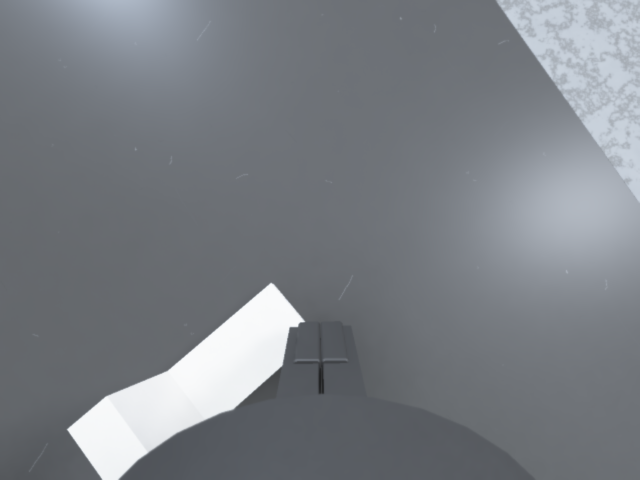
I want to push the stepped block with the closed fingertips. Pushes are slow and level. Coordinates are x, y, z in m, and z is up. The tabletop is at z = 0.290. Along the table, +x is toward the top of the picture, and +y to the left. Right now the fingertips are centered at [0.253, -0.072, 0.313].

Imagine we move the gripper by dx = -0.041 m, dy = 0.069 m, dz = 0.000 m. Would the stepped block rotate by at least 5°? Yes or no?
Yes

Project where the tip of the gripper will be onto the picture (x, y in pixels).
[150, 442]

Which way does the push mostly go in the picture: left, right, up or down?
left
